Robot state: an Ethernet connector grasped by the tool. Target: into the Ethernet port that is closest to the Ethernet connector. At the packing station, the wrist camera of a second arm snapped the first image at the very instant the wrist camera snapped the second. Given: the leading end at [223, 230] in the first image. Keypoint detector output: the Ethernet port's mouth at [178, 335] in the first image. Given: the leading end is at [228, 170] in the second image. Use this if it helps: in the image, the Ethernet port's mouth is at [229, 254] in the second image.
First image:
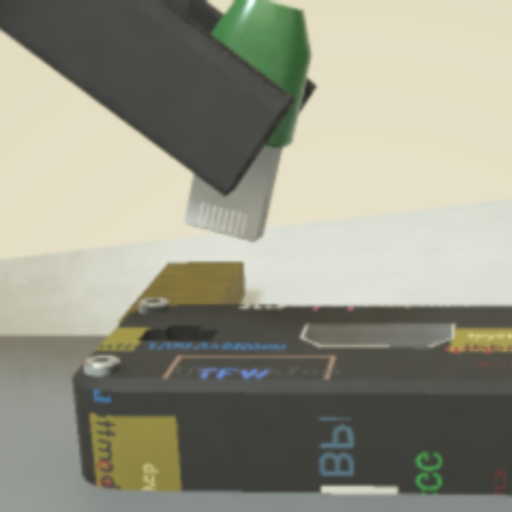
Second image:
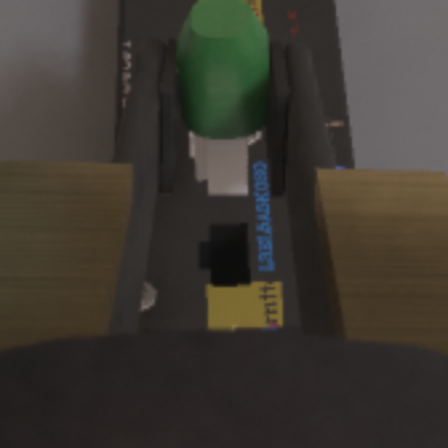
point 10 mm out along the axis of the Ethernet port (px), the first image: [173, 274]
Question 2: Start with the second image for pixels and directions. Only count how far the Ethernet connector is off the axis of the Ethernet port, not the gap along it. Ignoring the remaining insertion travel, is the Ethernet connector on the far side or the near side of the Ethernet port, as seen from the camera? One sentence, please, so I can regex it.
It is on the far side.
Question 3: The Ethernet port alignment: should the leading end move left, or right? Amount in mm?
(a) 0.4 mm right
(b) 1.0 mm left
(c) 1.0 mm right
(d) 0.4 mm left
c
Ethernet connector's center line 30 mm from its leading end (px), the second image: [222, 40]
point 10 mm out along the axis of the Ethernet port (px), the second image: [231, 231]
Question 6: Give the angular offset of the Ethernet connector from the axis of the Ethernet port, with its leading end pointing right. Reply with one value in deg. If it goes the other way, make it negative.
+4
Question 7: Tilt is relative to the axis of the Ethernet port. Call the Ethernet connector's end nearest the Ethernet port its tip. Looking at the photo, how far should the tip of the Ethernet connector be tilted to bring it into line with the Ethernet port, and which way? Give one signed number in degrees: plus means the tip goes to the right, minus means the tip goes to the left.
-4°
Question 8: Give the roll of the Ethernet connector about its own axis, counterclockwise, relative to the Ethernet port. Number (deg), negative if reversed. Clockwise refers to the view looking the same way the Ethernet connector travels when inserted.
-3
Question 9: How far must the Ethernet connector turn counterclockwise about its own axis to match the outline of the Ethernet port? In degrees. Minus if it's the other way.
+3
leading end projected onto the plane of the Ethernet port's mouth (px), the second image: [226, 211]
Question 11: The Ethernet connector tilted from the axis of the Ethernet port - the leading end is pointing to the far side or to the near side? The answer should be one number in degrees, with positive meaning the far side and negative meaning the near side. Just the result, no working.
-14
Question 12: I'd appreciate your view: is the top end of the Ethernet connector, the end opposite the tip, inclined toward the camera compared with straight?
No
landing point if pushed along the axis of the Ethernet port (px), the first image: [229, 334]
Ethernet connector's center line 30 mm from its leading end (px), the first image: [264, 34]
